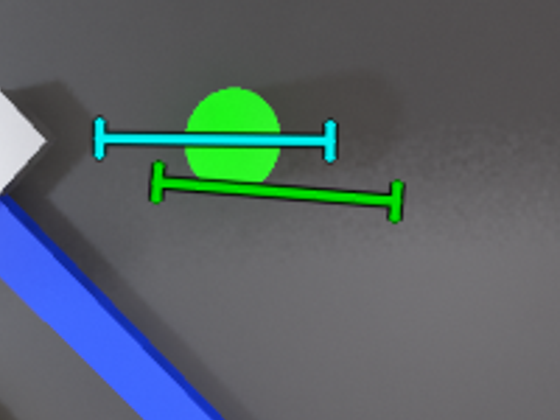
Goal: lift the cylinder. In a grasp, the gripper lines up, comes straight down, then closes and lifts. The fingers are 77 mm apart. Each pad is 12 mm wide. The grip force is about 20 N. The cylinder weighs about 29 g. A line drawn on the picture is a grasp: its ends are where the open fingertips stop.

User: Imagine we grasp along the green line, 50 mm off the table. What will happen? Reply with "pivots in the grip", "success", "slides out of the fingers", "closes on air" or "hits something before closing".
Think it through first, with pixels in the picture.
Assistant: Open fingertips: (157, 182) and (396, 201)
Way in: clear.
Between the pads: nothing. They close 5 mm short of it.
Answer: closes on air
